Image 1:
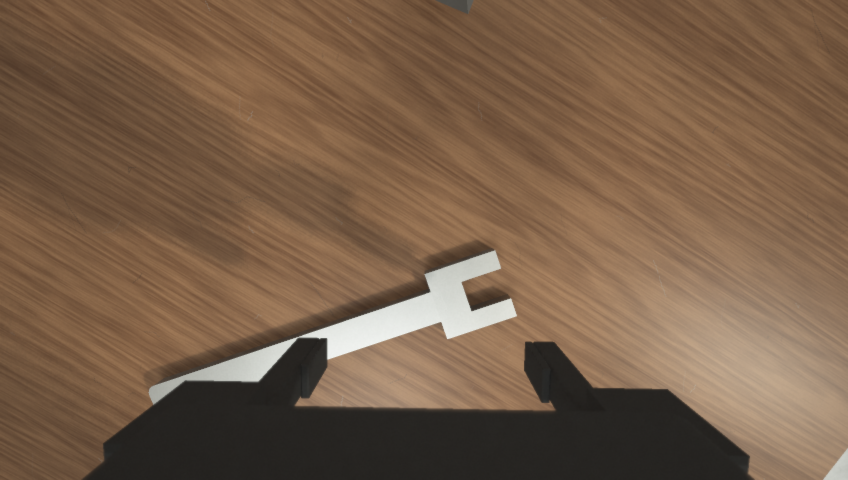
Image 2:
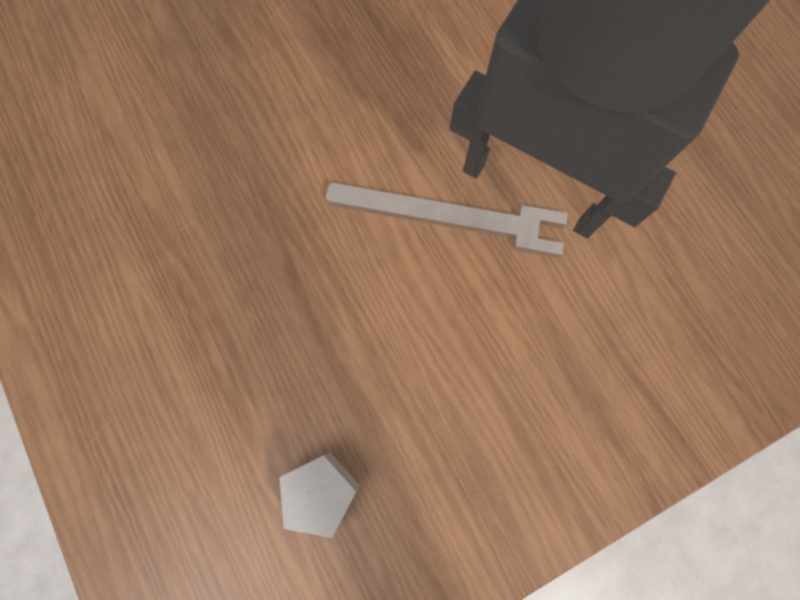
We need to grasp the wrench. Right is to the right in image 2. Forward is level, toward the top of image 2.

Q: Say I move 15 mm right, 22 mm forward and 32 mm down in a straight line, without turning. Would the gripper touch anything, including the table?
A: No
